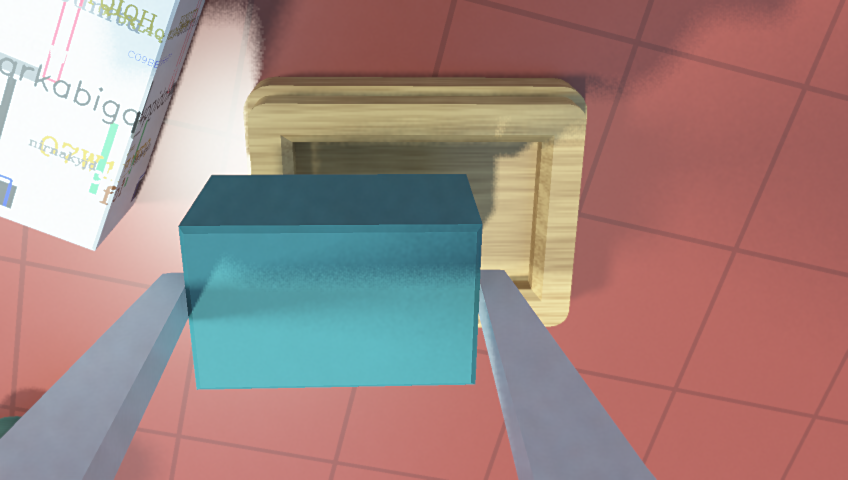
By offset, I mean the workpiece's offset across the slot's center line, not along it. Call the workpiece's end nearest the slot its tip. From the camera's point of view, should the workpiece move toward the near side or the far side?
Toward the far side.
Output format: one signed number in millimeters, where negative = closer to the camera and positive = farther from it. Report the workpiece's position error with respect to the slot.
-0.9
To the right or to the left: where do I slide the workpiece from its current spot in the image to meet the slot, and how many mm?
To the right, 15.1 mm
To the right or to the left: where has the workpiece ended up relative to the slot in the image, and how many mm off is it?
To the left, 15.1 mm
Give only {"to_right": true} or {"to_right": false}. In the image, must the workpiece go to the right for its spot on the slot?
{"to_right": true}
